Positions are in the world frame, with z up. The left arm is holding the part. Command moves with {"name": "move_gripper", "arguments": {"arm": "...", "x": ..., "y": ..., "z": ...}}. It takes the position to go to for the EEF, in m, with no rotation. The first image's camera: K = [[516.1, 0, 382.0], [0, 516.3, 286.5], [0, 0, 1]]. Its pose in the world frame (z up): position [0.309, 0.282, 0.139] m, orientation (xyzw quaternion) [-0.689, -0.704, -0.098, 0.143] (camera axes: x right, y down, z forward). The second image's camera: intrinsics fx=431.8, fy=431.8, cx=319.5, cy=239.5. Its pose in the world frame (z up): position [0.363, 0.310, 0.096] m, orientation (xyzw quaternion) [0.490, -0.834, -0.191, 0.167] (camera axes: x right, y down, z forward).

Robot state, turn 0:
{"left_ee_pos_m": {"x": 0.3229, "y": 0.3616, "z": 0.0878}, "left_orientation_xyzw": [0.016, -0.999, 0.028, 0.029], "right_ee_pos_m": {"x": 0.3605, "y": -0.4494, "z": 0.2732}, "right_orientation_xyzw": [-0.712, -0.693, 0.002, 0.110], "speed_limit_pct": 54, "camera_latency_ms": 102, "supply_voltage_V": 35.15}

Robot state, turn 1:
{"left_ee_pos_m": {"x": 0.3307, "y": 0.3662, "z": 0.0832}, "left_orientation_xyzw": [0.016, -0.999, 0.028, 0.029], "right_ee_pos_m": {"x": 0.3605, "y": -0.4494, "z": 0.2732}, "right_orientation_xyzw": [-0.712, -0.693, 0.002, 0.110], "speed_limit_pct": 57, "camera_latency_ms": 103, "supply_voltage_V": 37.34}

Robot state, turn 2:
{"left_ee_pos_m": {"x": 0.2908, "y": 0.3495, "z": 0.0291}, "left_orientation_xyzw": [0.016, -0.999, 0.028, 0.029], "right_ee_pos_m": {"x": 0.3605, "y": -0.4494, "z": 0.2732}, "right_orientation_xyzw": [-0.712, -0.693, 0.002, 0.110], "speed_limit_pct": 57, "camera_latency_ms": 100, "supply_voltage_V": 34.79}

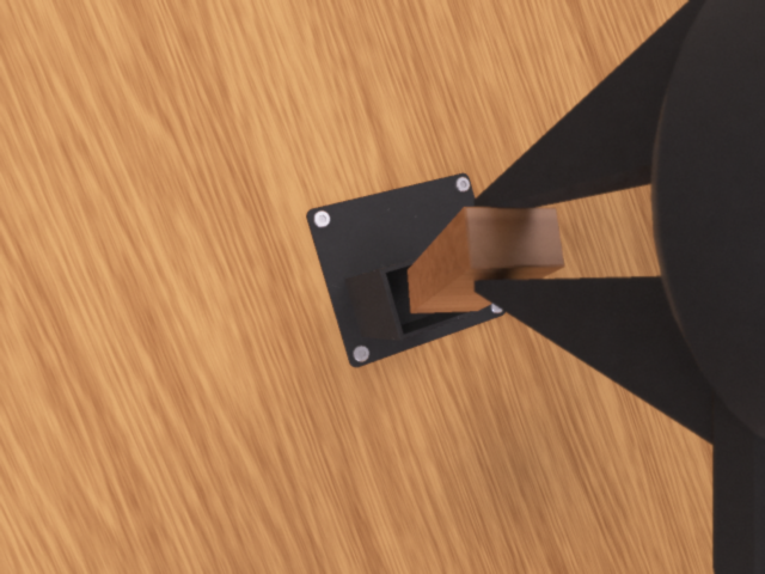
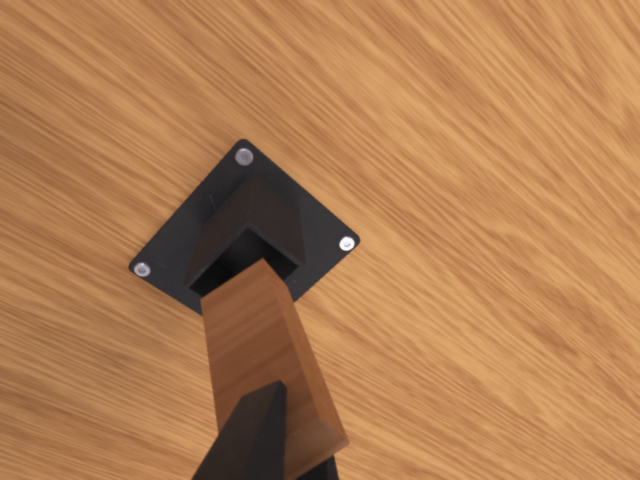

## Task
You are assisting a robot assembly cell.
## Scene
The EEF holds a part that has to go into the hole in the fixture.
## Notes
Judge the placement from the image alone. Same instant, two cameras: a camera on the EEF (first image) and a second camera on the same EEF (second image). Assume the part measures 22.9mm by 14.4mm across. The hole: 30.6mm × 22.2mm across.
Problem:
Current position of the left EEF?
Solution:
{"x": 0.2908, "y": 0.3495, "z": 0.0291}

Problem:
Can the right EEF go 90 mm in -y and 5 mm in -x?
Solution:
{"name": "move_gripper", "arguments": {"arm": "right", "x": 0.3555, "y": -0.5394, "z": 0.2732}}

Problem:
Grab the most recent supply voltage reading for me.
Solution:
34.79 V

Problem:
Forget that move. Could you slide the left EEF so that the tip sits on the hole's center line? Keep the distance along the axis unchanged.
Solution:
{"name": "move_gripper", "arguments": {"arm": "left", "x": 0.2903, "y": 0.3509, "z": 0.0291}}
